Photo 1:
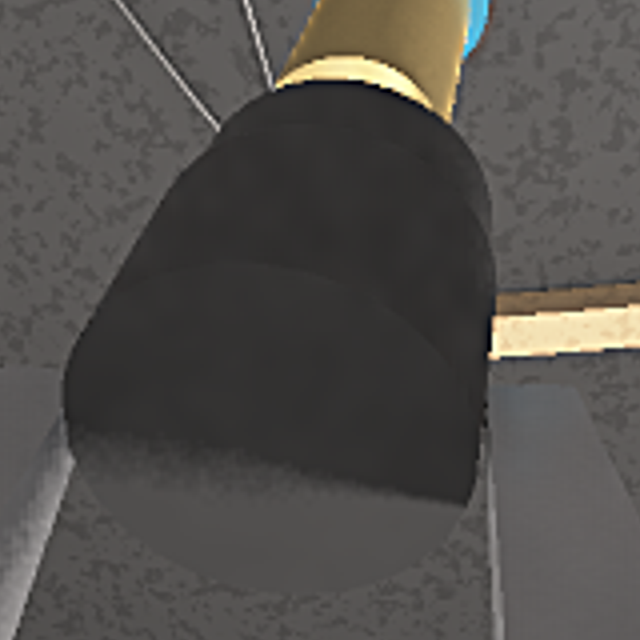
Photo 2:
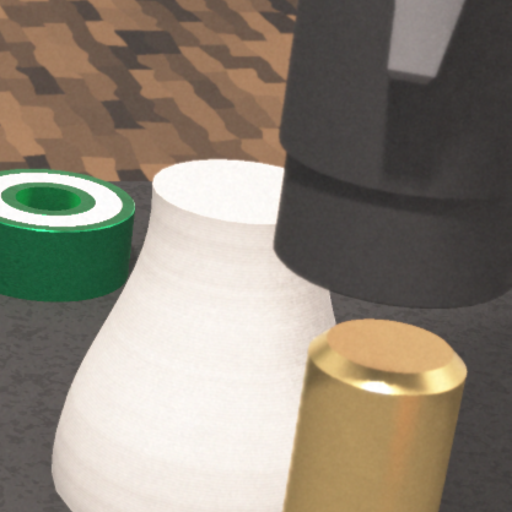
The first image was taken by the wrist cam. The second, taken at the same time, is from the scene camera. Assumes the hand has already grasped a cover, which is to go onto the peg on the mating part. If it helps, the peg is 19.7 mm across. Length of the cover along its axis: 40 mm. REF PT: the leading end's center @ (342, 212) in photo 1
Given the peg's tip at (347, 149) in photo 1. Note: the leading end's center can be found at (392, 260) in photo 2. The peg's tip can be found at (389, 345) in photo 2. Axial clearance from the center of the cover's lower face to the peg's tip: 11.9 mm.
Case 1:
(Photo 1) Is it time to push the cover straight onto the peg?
Not yet. Shift the cover 2 mm to the left and 1 mm nearer to the camera. Then guide it straight on.
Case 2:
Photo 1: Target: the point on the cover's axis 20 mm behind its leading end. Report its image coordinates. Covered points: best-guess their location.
(308, 313)
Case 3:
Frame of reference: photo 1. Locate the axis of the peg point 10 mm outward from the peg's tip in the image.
(332, 190)
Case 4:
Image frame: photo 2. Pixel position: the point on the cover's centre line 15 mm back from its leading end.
(413, 144)
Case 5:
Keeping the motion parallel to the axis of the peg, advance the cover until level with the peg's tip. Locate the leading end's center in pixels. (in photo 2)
(377, 347)
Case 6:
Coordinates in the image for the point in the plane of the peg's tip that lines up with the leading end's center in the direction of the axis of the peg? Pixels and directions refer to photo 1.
(359, 162)
